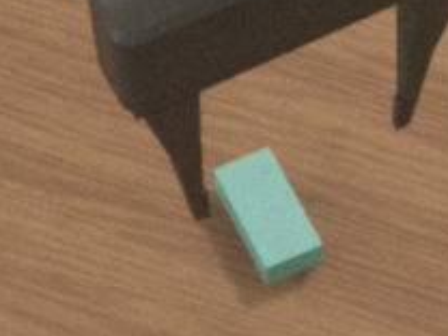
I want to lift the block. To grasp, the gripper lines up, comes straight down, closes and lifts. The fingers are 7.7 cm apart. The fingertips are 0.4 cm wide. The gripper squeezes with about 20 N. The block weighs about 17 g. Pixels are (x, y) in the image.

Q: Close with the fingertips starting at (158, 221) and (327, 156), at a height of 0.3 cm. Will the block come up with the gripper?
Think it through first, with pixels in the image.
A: Way in: clear.
The fingers overlap it by 1.1 cm from their tips.
Width at the pads: 2.4 cm
Once gripped, the pads press on it head-on.
Weight: about 17 g
Center of mass: (267, 215), 1.8 cm horizontally from the middle of where it's gripped
The pads can hold that.
Answer: Yes.
